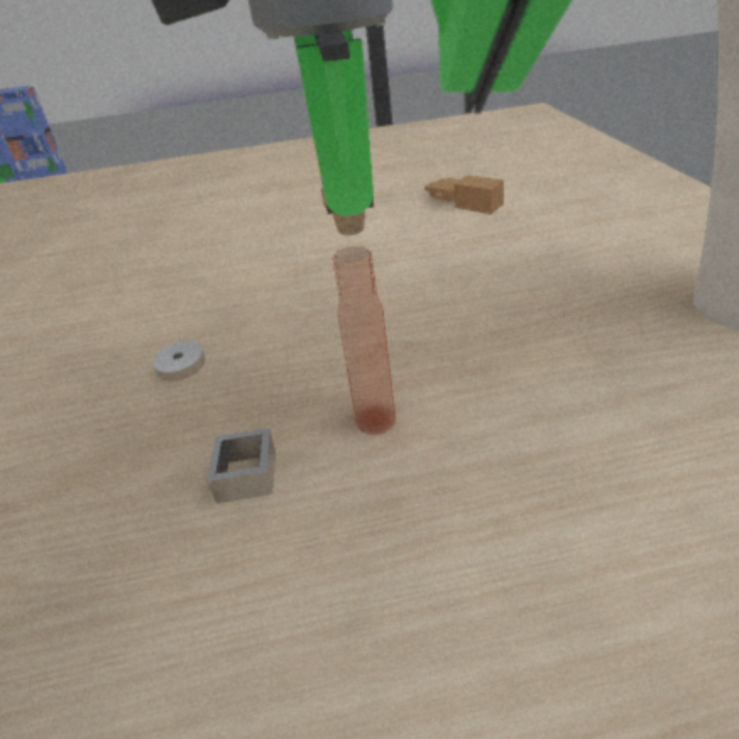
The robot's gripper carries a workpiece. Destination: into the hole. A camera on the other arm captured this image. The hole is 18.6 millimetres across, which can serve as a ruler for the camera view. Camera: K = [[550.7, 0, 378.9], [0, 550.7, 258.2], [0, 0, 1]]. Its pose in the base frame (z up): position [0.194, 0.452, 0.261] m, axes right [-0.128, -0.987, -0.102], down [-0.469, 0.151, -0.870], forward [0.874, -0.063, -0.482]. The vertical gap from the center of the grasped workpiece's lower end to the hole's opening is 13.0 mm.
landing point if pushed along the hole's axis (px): (354, 250)
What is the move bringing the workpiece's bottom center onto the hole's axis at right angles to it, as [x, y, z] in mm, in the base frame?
[-5.2, 1.5, 0.0]
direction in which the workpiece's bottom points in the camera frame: [0.09, 0.84, 0.53]
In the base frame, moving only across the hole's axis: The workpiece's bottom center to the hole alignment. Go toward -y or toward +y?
+y
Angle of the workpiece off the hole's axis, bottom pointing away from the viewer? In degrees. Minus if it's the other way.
3
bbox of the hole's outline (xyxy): [334, 246, 369, 263]
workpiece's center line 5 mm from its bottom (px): (349, 220)
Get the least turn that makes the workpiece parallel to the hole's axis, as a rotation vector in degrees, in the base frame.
[0, 3, 0]
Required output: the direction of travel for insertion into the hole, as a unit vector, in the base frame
[0.00, 0.00, -1.00]
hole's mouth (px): (352, 255)
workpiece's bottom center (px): (351, 228)
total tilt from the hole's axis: 3 degrees
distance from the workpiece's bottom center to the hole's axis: 5.4 mm
